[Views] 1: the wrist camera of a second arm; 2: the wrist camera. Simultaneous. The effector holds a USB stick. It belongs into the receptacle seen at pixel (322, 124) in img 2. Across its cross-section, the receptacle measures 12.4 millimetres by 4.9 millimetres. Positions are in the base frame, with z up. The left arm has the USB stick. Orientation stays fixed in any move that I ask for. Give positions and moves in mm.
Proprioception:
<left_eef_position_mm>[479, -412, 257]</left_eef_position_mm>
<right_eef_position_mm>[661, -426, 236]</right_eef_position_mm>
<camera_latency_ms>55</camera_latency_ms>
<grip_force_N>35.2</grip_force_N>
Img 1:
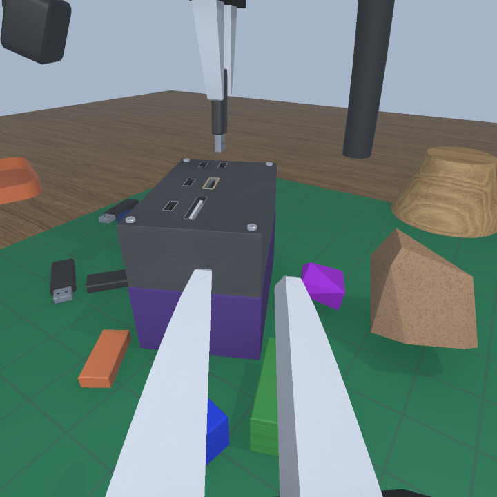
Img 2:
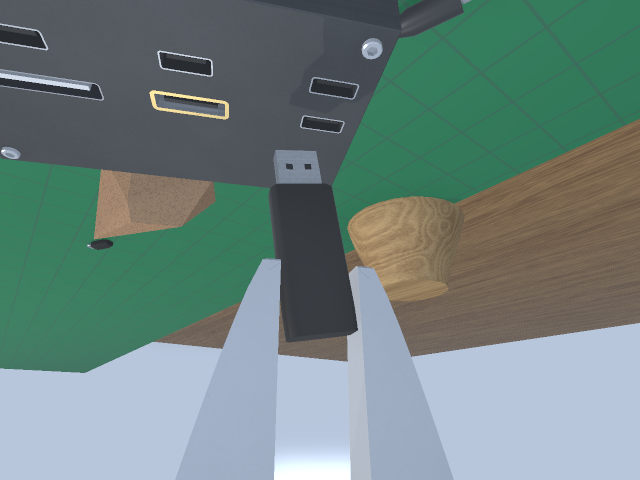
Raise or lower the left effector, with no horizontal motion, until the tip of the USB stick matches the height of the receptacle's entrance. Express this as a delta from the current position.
[0, 0, -13]
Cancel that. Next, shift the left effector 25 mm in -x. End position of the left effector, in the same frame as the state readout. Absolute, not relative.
[454, -412, 257]
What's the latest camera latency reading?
55 ms
